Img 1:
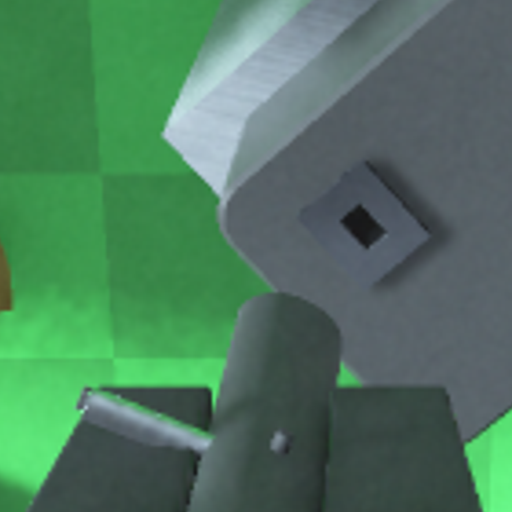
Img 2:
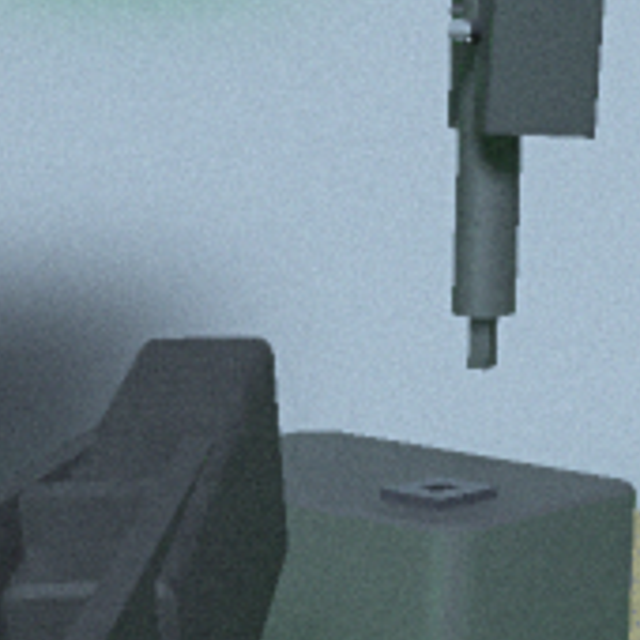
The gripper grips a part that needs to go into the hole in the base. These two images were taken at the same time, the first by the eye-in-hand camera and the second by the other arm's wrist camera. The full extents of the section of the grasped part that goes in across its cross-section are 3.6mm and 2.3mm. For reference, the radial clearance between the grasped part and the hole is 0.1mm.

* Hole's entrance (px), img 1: (363, 227)
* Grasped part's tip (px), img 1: (293, 309)
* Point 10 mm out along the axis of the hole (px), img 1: (361, 259)
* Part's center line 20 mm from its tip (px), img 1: (279, 390)
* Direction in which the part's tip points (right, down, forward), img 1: [0.01, -0.41, 0.91]
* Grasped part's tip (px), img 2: (481, 367)
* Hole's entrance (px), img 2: (439, 487)
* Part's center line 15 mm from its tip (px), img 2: (486, 232)
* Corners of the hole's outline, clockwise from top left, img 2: (419, 488), (442, 483), (459, 486), (437, 491)
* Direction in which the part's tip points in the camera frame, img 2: [-0.04, 1.00, 0.06]
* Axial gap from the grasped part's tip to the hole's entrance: 14.5 mm
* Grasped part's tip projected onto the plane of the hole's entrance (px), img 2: (476, 497)
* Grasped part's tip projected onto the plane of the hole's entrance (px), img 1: (301, 258)
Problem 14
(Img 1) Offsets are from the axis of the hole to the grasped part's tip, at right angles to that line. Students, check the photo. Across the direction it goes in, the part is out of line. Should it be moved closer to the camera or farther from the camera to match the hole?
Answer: Closer
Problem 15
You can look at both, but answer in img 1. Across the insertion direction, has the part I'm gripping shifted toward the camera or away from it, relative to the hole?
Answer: It has shifted away from the camera.
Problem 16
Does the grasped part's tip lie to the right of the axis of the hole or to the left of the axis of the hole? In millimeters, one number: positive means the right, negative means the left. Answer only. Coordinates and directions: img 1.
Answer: -5.7
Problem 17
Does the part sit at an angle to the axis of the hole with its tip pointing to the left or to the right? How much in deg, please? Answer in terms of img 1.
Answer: 0 degrees
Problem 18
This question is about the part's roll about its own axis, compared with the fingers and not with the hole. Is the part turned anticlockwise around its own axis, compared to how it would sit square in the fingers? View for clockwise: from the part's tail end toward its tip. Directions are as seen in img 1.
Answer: No
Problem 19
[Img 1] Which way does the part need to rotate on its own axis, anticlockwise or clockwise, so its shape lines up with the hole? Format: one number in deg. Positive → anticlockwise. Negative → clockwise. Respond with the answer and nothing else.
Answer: -25
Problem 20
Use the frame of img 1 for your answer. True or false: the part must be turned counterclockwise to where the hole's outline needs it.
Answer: False
